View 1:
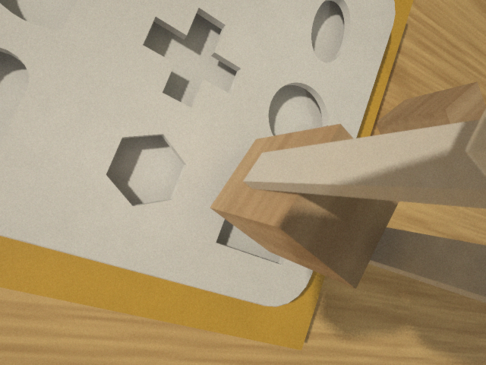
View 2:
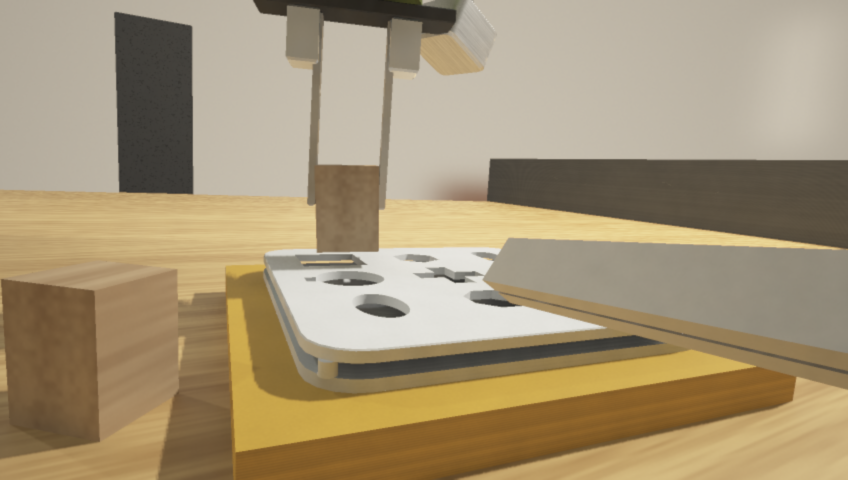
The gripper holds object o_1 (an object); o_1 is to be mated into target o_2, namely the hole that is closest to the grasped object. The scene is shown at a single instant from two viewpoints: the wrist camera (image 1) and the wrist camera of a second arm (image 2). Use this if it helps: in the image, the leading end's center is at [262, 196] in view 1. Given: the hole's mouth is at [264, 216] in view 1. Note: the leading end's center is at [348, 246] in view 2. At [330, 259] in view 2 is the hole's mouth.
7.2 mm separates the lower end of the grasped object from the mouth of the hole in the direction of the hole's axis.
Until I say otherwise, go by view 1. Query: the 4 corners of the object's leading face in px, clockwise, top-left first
[255, 139], [307, 187], [269, 251], [209, 207]
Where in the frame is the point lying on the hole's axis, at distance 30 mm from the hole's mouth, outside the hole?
[315, 229]
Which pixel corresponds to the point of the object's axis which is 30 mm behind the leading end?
[323, 205]
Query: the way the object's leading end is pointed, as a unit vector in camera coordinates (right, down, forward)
[-0.46, -0.03, 0.89]
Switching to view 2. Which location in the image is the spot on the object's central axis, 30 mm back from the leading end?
[347, 183]
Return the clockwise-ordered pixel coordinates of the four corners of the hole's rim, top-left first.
[294, 254], [352, 253], [367, 264], [304, 266]
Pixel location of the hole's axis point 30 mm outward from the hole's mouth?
[332, 197]
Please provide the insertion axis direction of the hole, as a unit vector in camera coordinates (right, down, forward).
[-0.06, 0.99, 0.13]
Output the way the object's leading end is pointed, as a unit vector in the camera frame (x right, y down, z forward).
[-0.01, 0.99, 0.16]
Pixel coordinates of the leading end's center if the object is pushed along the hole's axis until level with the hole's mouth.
[347, 261]
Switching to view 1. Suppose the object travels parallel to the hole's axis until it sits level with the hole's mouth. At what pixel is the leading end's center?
[253, 195]
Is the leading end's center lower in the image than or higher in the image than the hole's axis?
Higher
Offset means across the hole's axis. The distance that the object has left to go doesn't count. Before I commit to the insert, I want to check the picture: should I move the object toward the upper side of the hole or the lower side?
Move it toward the lower side in the picture.
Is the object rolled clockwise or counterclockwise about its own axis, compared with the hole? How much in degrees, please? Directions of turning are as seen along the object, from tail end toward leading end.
Clockwise, 14°
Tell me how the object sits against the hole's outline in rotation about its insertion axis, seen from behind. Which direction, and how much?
Clockwise, 14 degrees
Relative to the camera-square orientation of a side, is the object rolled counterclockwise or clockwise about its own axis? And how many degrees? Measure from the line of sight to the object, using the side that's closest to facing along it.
Clockwise, 28°
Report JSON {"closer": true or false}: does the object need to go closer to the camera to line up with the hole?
{"closer": false}
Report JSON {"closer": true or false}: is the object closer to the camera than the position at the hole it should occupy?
{"closer": true}
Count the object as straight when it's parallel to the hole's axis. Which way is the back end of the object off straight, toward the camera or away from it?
Away from the camera, by 3°.
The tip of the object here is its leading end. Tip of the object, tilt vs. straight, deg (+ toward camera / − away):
3°
